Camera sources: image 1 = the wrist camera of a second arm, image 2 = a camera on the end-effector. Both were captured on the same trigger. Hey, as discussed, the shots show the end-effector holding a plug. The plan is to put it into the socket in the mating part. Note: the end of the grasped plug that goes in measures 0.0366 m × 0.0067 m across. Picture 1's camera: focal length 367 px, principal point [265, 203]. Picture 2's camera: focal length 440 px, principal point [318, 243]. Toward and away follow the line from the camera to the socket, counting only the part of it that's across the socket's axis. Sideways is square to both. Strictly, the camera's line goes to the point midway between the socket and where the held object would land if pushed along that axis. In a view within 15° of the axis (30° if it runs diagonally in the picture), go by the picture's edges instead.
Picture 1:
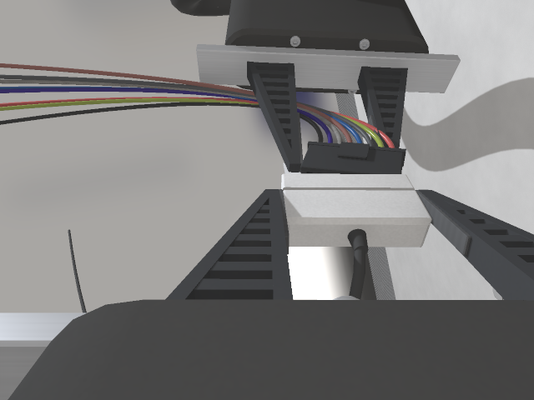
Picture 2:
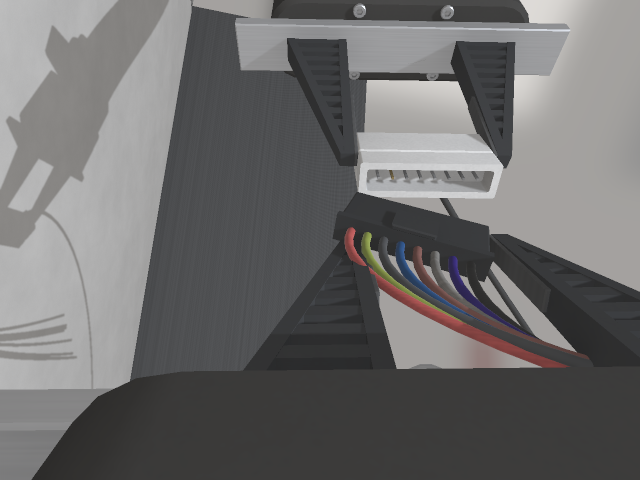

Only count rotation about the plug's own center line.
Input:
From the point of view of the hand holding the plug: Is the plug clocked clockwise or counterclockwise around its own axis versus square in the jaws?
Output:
clockwise
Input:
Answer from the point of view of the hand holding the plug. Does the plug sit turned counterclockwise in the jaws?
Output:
no
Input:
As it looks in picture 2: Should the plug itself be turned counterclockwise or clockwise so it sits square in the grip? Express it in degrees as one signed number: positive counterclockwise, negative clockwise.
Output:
+9
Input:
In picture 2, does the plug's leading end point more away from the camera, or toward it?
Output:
away
